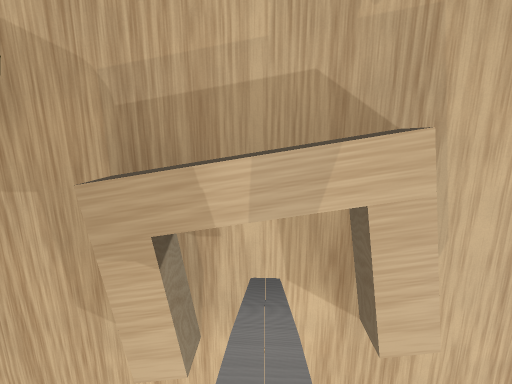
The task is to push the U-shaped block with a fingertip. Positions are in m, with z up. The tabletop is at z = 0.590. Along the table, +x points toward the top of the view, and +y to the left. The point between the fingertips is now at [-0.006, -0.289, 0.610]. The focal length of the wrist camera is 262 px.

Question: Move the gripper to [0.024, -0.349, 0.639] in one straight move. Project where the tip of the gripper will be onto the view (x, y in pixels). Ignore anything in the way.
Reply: [436, 252]

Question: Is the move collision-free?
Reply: Yes
